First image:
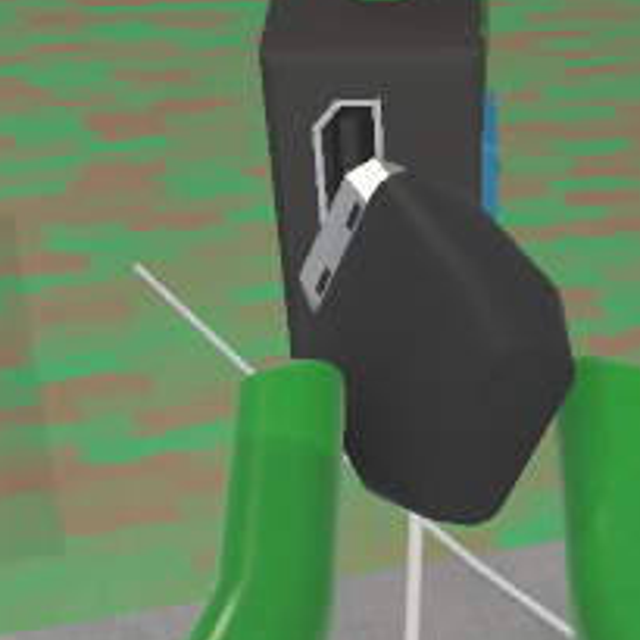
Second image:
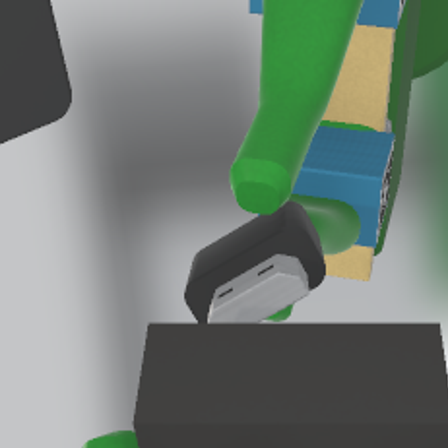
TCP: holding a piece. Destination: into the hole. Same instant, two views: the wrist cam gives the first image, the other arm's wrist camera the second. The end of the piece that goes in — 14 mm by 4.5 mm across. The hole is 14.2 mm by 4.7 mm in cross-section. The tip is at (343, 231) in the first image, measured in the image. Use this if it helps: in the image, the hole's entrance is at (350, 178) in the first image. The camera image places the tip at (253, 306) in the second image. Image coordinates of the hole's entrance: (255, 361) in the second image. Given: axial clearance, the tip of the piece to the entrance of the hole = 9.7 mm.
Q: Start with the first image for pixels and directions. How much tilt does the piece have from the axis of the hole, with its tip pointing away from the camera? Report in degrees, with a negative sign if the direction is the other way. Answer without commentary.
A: +5
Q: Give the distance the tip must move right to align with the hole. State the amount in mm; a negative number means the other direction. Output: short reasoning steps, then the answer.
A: Tip at (343, 231), hole at (350, 178)
Gap along the axis ≈ 9.7 mm
Pushed straight in, it lands at (349, 173)
Its miss has a component of 1.4 px left
Scale that way ≈ 11.12 px/mm
Offset = 1.4 / 11.12 = 0.1 mm
So: +0.1
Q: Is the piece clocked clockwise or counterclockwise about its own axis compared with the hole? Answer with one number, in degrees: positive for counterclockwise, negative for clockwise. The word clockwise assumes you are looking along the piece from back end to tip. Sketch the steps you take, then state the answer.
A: Across its tip, its midline runs from (311, 301) to (378, 158)
Matched to the hole, that would run from (348, 300) to (338, 156)
So it's rolled about 29° clockwise
So: -29
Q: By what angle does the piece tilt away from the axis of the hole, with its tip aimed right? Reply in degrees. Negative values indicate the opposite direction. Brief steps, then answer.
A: Tip at (343, 231)
30 mm back along its center line: (493, 436)
If it were straight, that would be at (320, 471)
The difference has a component of 169.3 px right
At about 14.72 px/mm, that's 169.3 / 14.72 = 11.5 mm
Its back end leans asin(11.5 / 30) = 23° that way, so its tip points left
So: -23
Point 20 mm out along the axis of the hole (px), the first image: (338, 307)
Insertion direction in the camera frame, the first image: [0.00, -0.64, 0.77]
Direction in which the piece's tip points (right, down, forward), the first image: [-0.39, -0.56, 0.73]
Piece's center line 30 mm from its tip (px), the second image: (256, 244)
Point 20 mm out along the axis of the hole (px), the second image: (259, 255)
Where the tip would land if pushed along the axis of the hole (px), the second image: (251, 360)
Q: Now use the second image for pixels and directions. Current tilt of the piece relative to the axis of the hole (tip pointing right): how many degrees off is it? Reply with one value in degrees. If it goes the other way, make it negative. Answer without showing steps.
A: 0
